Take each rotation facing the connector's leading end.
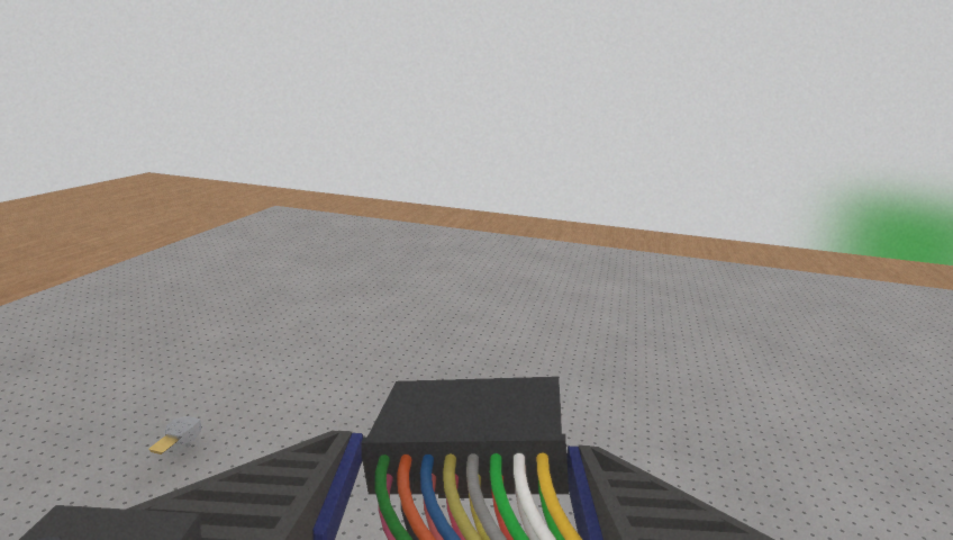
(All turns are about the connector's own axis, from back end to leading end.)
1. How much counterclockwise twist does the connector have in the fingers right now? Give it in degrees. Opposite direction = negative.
-8.8
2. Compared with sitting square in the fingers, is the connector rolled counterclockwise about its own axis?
no
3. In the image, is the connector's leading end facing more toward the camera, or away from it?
away
